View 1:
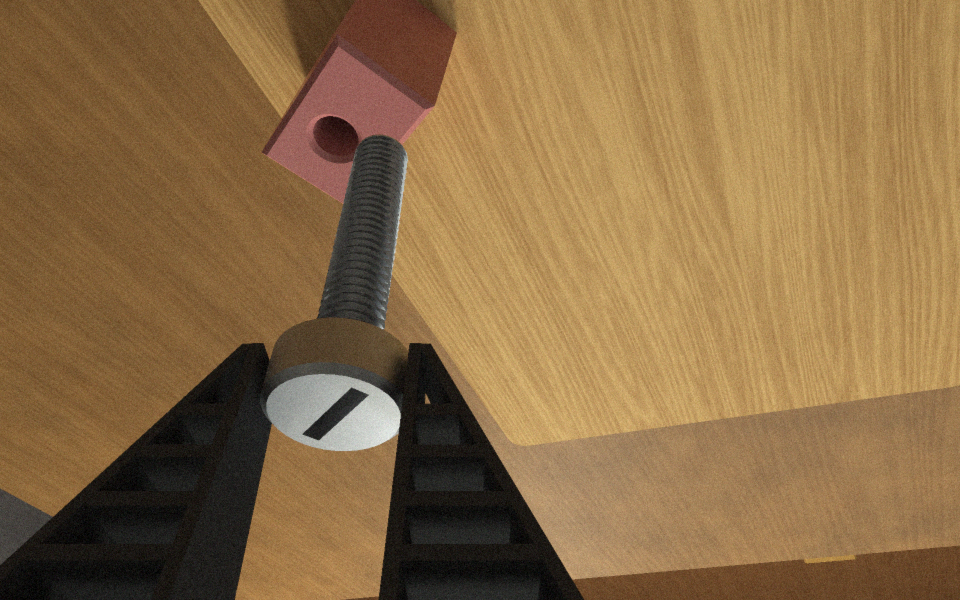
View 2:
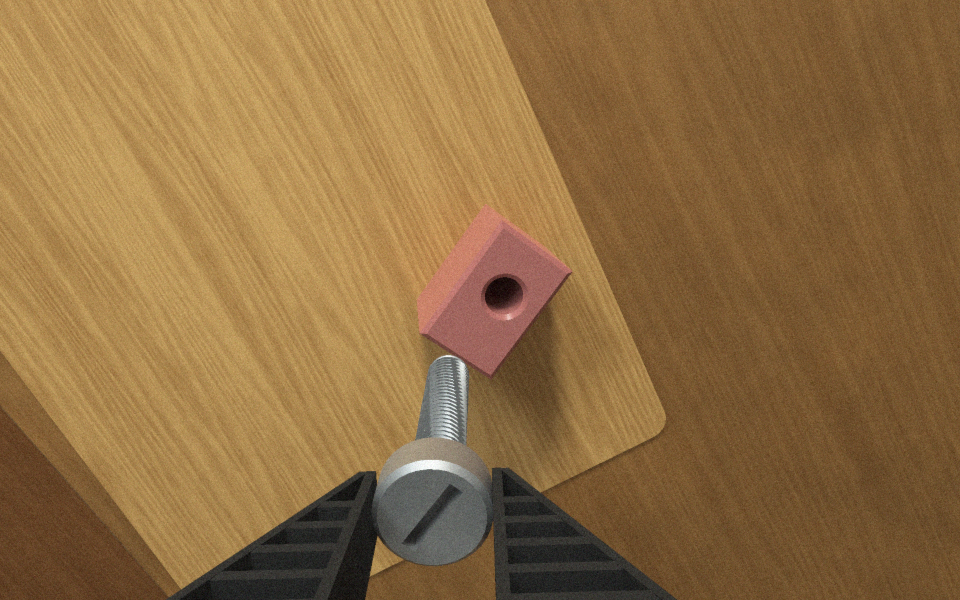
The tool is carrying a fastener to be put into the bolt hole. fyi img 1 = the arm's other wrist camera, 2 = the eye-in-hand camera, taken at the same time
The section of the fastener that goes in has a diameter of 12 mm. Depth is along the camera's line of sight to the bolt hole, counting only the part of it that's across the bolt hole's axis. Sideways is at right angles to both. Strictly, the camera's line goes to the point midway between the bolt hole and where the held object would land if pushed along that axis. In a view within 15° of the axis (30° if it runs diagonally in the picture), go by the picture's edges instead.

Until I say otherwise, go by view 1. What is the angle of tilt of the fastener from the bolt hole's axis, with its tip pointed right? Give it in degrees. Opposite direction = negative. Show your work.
Tip at (381,155)
50 mm back along its center line: (352,316)
If it were straight, that would be at (321,317)
The difference has a component of 27.5 px right
At about 5.79 px/mm, that's 27.5 / 5.79 = 4.7 mm
Its back end leans asin(4.7 / 50) = 5° that way, so its tip points left
Answer: -5

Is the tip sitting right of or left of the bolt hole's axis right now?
right

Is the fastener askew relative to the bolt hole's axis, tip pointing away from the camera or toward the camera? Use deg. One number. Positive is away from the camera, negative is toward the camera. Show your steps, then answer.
Tip at (381,155)
50 mm back along its center line: (352,316)
If it were straight, that would be at (321,317)
The difference has a component of 10.6 px toward the camera
At about 3.65 px/mm, that's 10.6 / 3.65 = 2.9 mm
Its back end leans asin(2.9 / 50) = 3° that way, so its tip points away from the camera
Answer: 3

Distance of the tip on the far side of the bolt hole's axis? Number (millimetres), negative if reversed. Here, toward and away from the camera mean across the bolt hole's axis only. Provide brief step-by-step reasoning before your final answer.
View 1: tip at (381,155), bolt hole at (334,139)
View 2: tip at (448,373), bolt hole at (504,297)
Let g be the gap along the axis, d the offset away from view 1's camera, and s the offset to the right in view 1
s ≈ 12.0 mm
In view 1 it looks -1.6 mm out along the axis: 0.61 g + 0.79 d - 0.04 s = -1.6
In view 2 it looks 11.0 mm out along the axis: 0.29 g - 0.56 d - 0.77 s = 11.0
Solving: g = 26.9 mm, d = -22.2 mm
Answer: -22.2

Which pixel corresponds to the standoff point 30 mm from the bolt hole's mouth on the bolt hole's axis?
(301,207)

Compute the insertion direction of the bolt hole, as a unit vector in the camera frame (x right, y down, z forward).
[0.11, -0.72, 0.69]

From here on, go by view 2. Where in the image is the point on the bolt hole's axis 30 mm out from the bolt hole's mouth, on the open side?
(520,324)

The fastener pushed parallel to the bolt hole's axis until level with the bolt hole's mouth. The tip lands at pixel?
(443,343)

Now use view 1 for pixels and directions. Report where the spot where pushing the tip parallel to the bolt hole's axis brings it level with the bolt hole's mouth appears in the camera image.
(404,95)

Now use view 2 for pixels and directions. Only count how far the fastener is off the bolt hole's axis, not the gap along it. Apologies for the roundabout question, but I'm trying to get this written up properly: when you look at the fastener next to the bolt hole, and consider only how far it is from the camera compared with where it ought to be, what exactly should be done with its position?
Move it closer to the camera
